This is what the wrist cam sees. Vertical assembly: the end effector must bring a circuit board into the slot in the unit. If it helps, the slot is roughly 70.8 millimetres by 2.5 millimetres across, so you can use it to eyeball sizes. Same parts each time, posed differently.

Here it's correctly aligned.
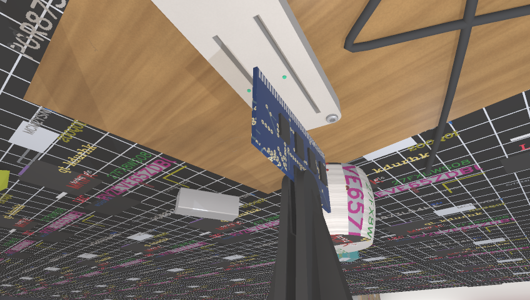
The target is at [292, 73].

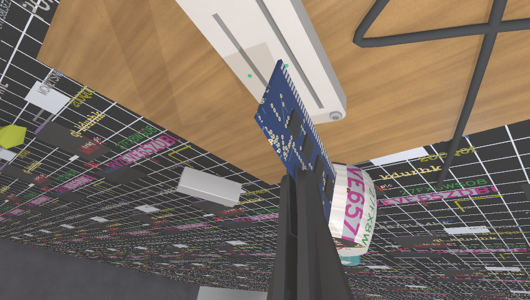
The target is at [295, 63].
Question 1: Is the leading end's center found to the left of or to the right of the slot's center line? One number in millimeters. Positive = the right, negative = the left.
+11
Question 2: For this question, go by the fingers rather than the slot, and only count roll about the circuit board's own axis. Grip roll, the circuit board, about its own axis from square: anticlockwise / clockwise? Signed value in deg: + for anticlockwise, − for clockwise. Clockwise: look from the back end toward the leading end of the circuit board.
-2.0
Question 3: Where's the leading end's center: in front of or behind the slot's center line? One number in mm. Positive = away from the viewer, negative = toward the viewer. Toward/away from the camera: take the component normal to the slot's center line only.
+11
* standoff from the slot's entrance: 26 mm

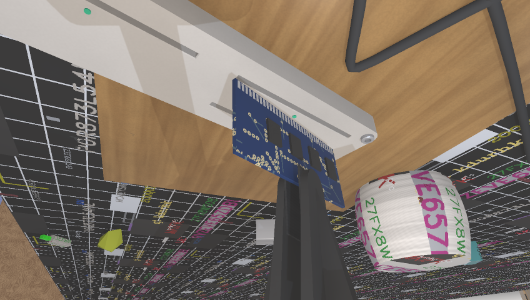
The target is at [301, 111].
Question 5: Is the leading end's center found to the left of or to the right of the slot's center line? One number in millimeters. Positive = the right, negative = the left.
-5
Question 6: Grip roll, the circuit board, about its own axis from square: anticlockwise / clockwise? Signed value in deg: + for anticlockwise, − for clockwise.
+11.8
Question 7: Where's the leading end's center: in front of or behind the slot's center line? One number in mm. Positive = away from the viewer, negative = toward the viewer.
-4
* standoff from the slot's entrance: 7 mm
